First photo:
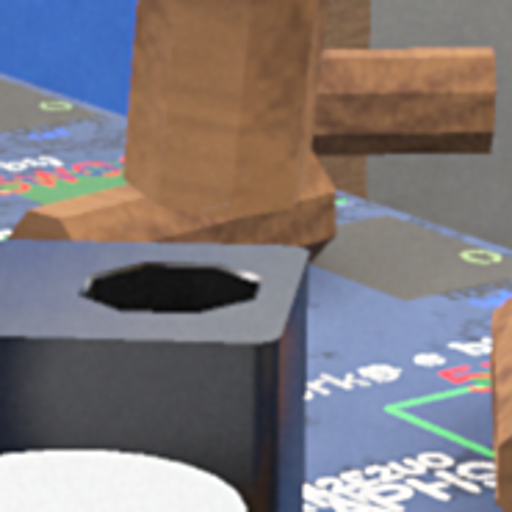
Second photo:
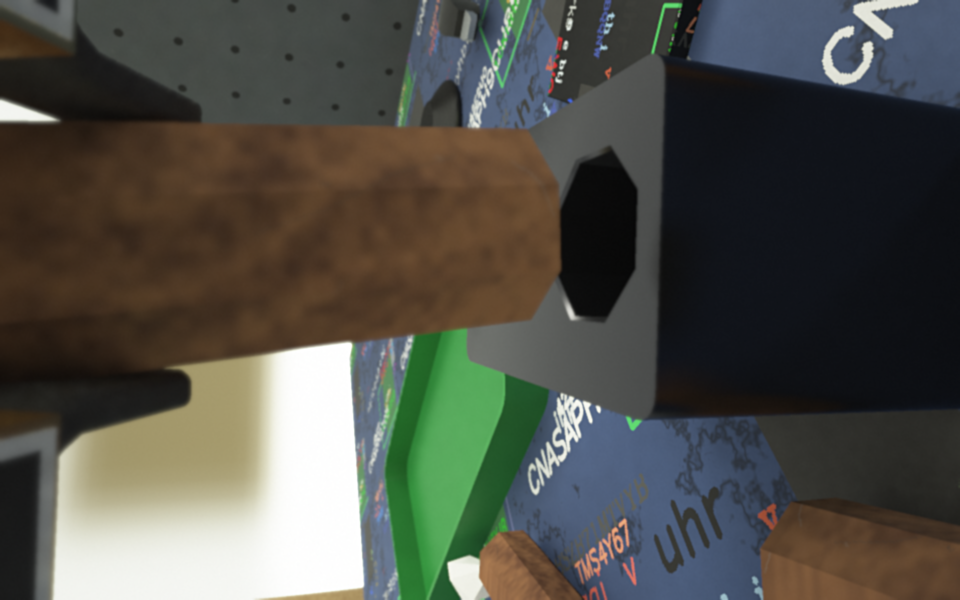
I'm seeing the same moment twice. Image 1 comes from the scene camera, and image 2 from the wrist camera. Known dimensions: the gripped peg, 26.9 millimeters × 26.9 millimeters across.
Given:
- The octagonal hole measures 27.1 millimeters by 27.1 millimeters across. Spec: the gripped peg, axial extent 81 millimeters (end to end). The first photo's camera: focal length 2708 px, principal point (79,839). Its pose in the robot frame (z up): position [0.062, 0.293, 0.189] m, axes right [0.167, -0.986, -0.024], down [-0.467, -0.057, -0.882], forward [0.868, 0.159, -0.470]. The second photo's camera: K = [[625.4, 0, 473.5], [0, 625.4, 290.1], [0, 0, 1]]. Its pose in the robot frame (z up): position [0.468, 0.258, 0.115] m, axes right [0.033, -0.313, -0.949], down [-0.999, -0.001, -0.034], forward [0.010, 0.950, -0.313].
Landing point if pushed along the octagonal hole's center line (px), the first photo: (215,287)
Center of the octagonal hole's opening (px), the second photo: (589,236)
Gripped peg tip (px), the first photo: (215,180)
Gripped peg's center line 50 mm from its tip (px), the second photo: (129,247)
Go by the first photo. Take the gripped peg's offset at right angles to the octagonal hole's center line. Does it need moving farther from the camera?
Yes.
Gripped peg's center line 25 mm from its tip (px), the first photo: (230,23)
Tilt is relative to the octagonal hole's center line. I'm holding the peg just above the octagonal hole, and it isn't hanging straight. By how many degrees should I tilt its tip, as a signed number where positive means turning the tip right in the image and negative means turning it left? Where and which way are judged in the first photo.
5°
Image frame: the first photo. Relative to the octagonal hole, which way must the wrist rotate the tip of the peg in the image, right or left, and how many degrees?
Right, 5 degrees
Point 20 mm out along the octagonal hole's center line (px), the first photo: (170,161)
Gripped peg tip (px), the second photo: (510,225)
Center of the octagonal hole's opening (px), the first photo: (171,286)
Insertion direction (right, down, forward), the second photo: [0.95, 0.03, 0.31]
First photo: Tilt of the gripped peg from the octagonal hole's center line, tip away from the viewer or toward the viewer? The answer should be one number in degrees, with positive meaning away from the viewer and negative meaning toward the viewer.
8
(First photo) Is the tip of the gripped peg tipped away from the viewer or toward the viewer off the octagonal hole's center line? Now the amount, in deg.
Away, 8°
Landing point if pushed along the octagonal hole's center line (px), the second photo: (611,232)
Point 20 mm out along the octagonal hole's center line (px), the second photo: (476,229)
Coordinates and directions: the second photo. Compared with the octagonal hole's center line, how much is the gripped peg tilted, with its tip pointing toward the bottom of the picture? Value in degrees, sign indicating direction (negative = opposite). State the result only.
-7
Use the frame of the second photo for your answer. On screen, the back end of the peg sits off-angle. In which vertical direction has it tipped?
Down
